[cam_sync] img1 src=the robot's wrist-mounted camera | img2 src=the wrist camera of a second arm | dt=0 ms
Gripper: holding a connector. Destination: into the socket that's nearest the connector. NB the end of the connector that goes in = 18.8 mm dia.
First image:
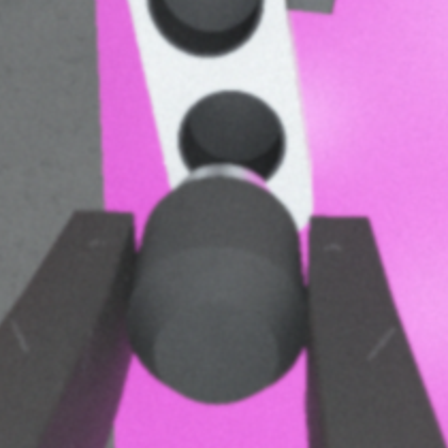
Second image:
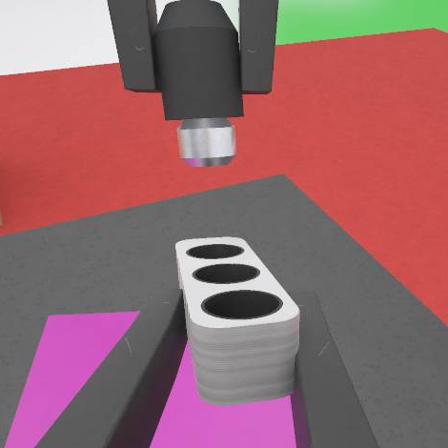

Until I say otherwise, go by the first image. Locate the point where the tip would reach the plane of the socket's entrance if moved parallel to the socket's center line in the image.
(231, 142)

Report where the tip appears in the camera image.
(222, 210)

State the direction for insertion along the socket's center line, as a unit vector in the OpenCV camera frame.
[0.01, -0.55, 0.84]

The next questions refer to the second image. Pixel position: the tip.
(209, 164)

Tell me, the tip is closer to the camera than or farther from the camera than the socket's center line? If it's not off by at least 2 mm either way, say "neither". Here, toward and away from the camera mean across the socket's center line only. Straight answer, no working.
neither

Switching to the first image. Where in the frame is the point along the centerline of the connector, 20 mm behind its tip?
(220, 268)

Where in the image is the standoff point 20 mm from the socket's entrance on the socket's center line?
(226, 186)

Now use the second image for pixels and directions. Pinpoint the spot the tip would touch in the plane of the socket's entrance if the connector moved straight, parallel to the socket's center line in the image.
(215, 251)

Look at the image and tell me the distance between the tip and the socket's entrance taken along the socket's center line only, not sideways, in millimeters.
29.5

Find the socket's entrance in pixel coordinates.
(215, 251)

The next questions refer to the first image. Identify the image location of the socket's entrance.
(232, 143)

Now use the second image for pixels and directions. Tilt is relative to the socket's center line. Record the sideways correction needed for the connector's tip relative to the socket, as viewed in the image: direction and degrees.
Left, 2°

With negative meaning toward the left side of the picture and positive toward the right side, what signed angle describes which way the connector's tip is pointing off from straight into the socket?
+2°
